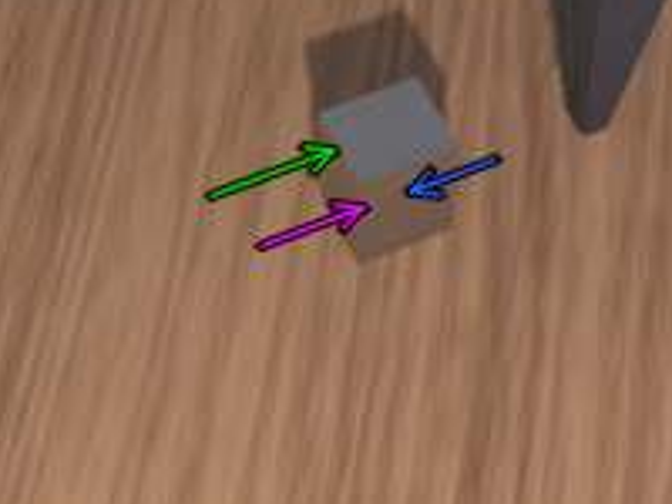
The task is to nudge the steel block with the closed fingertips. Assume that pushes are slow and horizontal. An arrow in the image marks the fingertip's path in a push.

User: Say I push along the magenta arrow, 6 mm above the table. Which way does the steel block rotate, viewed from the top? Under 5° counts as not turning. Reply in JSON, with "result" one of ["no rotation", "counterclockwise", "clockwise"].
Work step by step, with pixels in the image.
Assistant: The push goes from (260, 246) to (362, 207).
In the image, it goes mostly right.
The center of mass is at (387, 171). Projected to the push's height, it's at (386, 197).
The push's line passes through the center of mass.
Pushing right, through the center of mass, slides it with almost no turn.
Answer: {"result": "no rotation"}
